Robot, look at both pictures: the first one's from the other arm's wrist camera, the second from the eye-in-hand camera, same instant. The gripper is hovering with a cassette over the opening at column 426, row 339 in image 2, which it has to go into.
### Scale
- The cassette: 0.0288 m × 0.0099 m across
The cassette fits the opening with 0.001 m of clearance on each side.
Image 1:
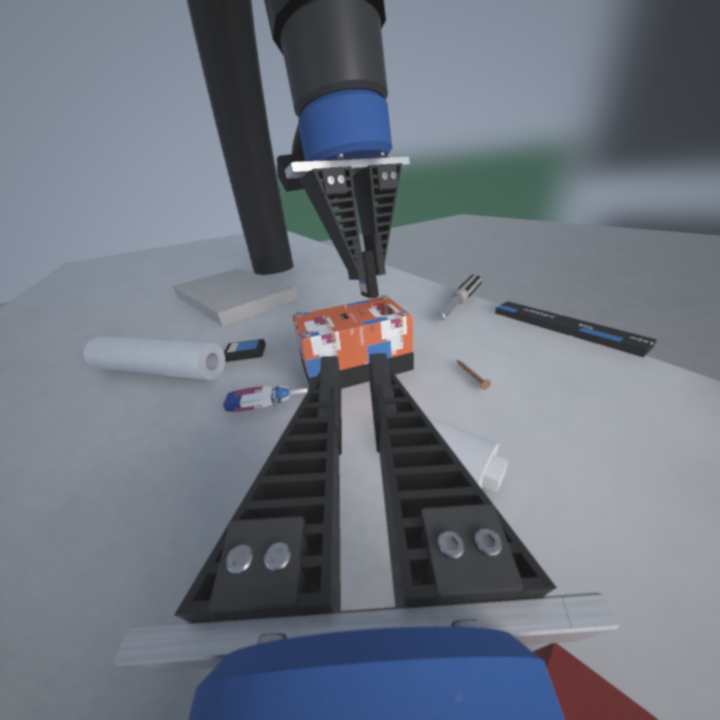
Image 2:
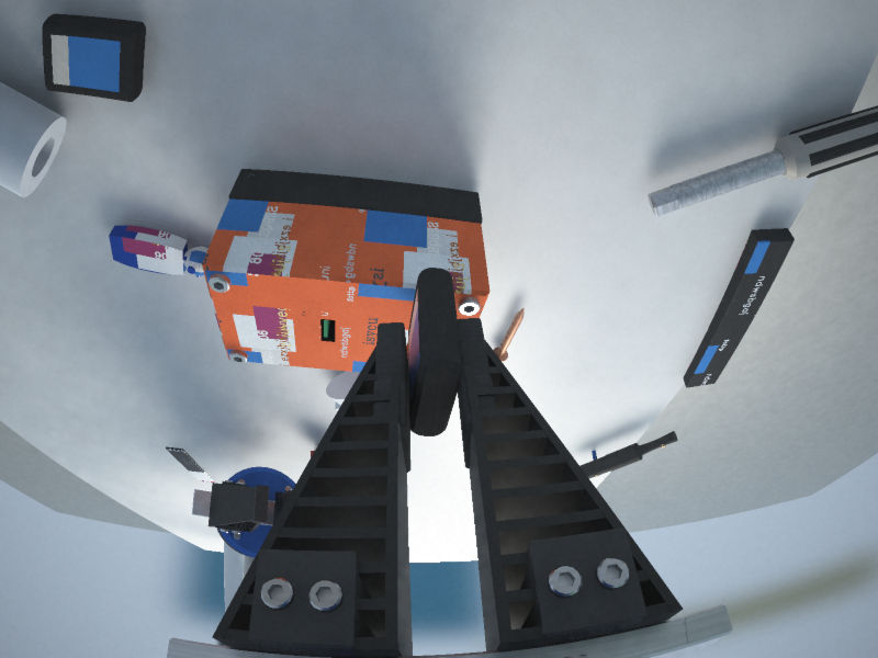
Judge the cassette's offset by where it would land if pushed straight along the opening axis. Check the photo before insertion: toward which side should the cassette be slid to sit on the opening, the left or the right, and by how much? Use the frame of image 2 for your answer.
The left, 1.1 mm
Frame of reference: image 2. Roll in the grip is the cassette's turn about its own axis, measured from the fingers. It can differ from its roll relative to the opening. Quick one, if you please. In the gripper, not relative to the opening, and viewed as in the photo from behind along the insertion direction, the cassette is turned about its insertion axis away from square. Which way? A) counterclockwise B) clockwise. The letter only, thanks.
B
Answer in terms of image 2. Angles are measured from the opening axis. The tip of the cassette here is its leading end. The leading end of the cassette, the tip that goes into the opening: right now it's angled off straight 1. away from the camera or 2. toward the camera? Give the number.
1
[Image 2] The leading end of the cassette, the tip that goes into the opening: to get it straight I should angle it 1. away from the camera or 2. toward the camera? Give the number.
2
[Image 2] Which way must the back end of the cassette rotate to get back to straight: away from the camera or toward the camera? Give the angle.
Away from the camera, 12°
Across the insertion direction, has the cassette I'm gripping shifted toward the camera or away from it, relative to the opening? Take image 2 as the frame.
It has shifted toward the camera.
